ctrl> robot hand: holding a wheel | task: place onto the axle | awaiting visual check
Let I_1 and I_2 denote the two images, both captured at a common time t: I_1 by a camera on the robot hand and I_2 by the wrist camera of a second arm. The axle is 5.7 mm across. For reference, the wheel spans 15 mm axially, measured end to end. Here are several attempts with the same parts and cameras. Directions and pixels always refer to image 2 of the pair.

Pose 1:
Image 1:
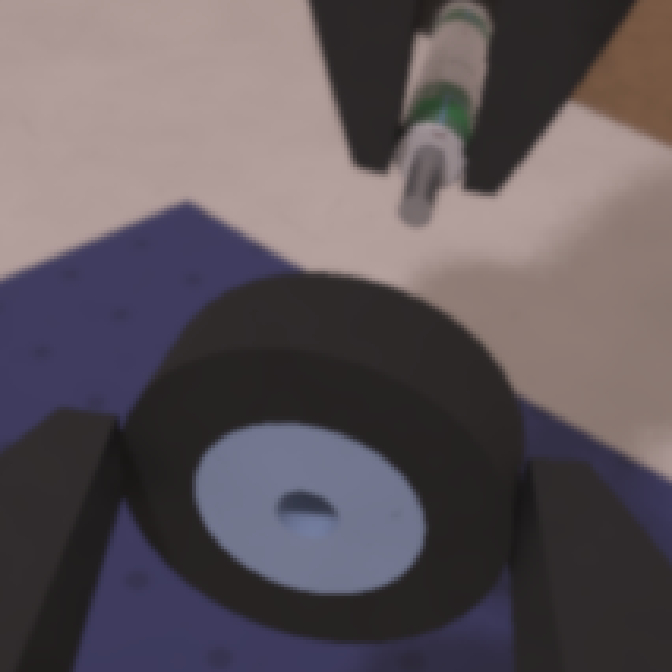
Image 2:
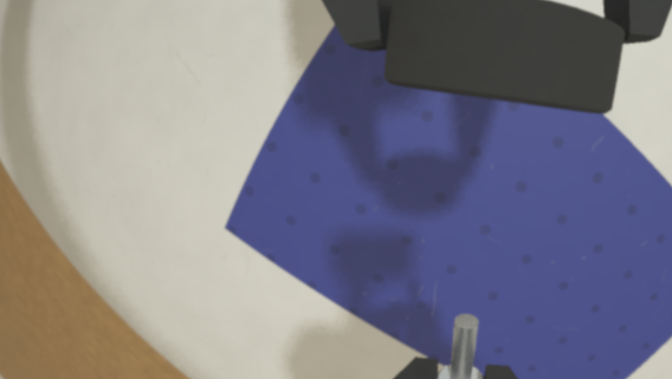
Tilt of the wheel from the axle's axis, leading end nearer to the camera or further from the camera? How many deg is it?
0.0°
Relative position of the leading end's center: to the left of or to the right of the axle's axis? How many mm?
Right, 1.7 mm
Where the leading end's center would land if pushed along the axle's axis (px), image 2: [474, 318]

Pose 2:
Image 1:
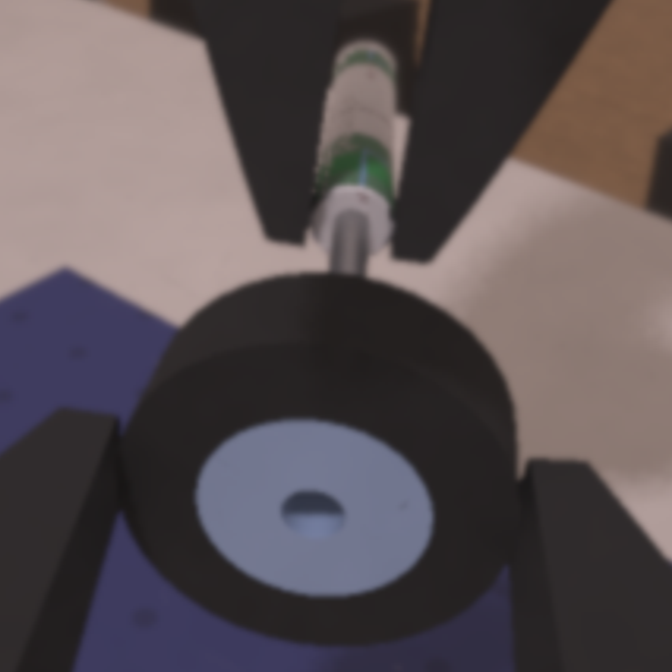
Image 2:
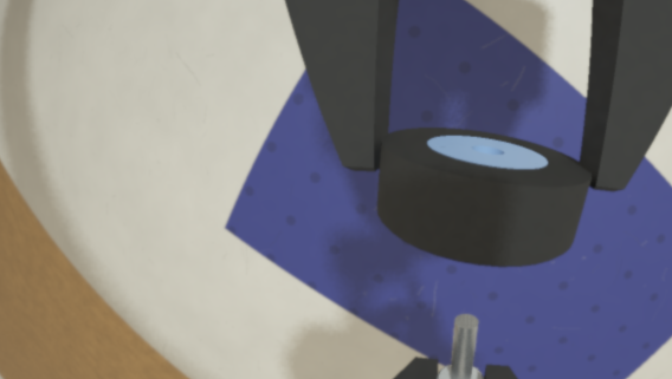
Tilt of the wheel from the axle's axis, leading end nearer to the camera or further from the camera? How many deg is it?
Further, 0.3°
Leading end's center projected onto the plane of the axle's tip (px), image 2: [467, 311]
